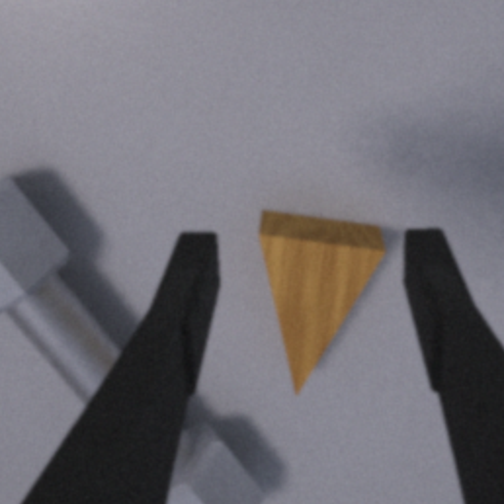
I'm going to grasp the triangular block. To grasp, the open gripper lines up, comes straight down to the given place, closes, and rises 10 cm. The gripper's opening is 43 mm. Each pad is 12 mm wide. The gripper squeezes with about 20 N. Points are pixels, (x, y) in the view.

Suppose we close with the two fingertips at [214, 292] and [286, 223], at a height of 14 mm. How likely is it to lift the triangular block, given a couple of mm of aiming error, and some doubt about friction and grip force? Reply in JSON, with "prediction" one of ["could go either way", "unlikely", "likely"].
{"prediction": "could go either way"}
